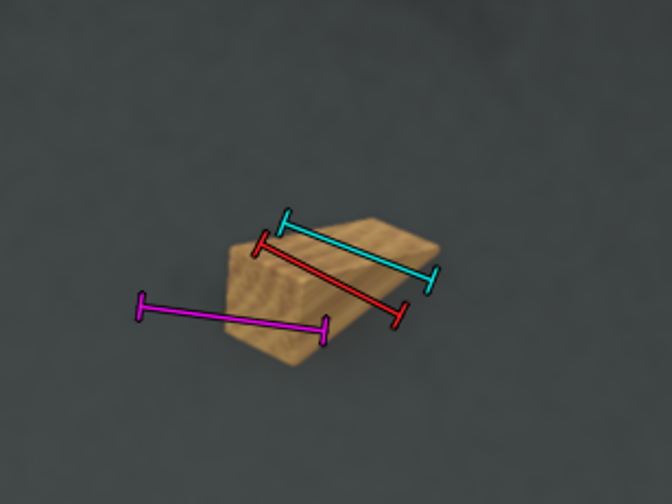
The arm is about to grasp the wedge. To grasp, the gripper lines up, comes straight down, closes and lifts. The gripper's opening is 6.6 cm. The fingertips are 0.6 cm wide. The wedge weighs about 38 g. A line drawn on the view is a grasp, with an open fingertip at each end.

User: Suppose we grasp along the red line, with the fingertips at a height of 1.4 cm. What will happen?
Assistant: It's held firmly, and lifts cleanly.
